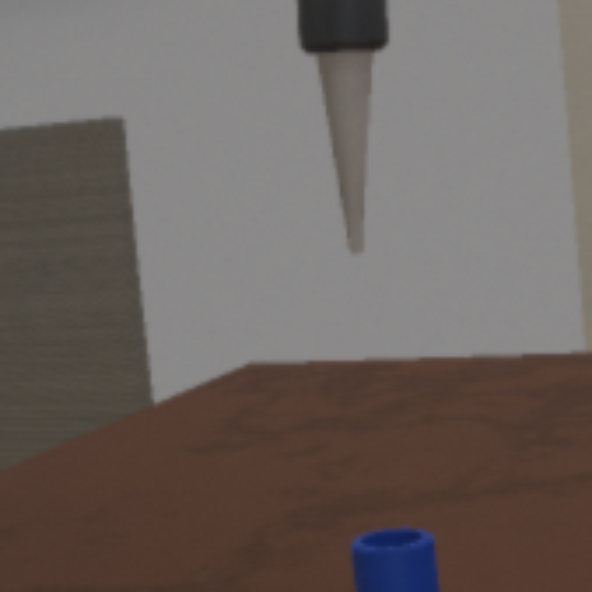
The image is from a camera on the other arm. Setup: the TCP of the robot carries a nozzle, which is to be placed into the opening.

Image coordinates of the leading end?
(356, 253)
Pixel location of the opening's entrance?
(391, 538)
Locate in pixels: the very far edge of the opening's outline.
(391, 530)
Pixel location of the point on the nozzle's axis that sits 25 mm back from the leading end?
(344, 44)
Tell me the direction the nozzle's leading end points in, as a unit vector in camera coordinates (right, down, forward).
[0.05, 0.99, 0.10]
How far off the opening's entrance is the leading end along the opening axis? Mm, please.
34 mm
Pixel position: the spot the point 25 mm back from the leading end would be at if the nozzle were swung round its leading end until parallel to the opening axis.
(337, 44)
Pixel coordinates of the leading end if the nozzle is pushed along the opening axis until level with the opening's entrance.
(382, 525)
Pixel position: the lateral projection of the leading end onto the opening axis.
(364, 257)
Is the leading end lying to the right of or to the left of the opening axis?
Left
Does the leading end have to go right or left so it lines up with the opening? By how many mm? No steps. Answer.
Right, 1 mm
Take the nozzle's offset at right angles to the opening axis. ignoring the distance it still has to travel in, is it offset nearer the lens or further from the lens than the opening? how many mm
further from the lens, 7 mm
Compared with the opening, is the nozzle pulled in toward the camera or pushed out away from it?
Pushed out
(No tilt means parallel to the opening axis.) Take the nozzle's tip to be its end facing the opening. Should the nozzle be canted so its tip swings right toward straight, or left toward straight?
Right
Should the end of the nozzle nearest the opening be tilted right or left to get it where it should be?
right
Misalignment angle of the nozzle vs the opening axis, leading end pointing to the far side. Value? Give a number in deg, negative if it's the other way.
0
